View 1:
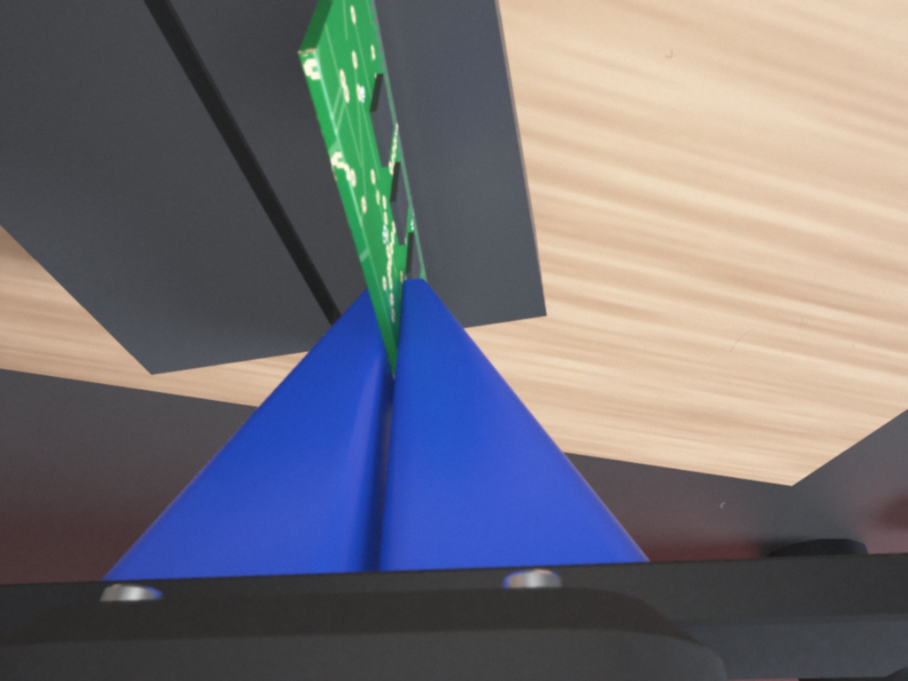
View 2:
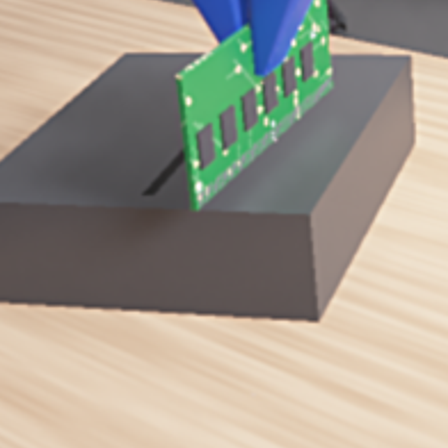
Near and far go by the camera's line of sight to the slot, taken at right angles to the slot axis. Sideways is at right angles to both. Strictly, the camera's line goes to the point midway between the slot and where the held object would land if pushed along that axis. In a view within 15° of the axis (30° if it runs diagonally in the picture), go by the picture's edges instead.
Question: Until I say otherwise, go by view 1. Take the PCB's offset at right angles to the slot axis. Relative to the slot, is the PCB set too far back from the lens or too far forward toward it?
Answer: Too far back from the lens, 2.3 mm.

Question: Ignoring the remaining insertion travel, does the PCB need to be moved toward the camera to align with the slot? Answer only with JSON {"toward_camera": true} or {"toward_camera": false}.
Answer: {"toward_camera": true}

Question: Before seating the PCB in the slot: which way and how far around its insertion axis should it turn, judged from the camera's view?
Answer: counterclockwise 7°

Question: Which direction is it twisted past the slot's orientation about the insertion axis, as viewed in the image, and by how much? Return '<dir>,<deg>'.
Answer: clockwise,7

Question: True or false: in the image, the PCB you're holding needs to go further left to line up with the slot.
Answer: True
